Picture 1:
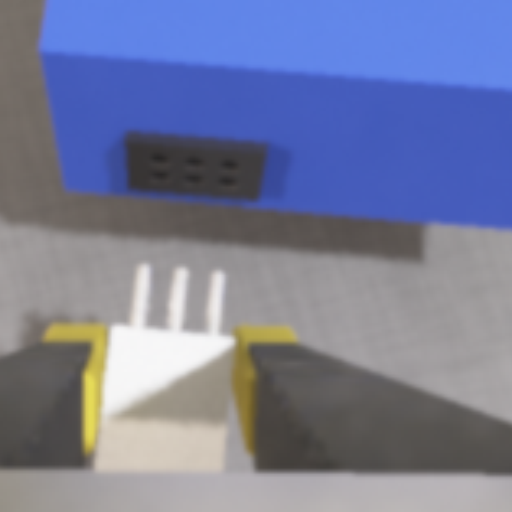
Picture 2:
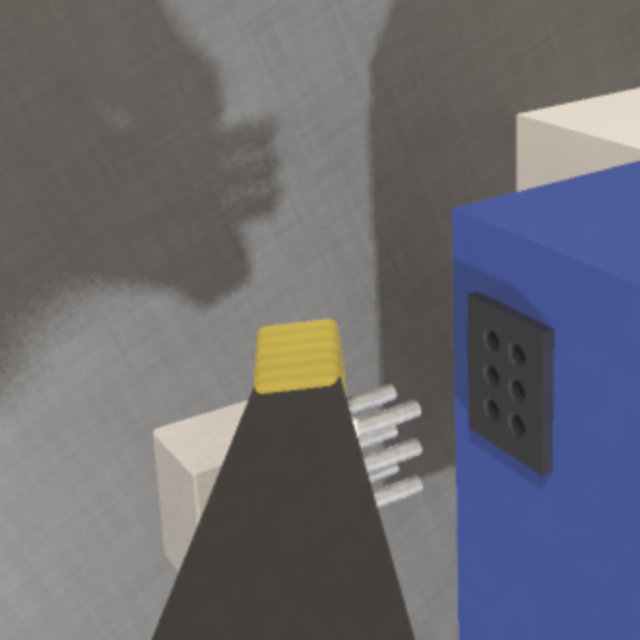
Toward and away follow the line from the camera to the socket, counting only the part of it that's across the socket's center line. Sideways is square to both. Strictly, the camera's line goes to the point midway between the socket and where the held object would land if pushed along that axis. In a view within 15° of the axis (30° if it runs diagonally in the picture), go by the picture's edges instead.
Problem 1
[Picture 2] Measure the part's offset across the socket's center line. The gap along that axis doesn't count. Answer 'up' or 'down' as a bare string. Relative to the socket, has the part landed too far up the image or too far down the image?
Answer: down
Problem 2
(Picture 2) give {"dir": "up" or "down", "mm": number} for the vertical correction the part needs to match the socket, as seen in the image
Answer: {"dir": "up", "mm": 2.2}
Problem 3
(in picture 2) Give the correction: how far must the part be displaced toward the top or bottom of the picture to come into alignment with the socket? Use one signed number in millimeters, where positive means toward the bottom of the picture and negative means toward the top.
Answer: -2.2 mm
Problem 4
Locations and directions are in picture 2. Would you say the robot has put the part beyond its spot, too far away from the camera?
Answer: No
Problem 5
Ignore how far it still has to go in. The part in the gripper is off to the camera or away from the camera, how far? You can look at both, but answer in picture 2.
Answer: To the camera, 3.3 mm.
